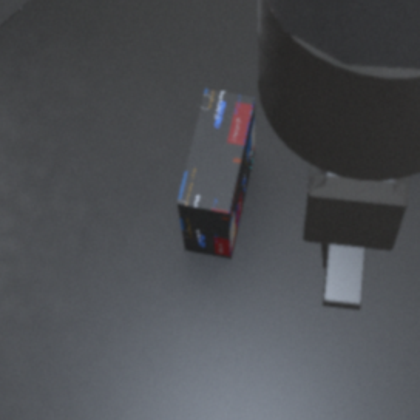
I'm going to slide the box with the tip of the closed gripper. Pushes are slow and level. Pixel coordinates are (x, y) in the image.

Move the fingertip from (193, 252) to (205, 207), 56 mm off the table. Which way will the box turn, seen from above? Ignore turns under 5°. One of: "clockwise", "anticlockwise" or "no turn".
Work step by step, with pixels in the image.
In the image, it goes mostly up.
The center of mass is at (218, 176). Projected to the push's height, it's at (217, 161).
The push's line passes through the center of mass.
Pushing up, through the center of mass, slides it with almost no turn.
Answer: no turn
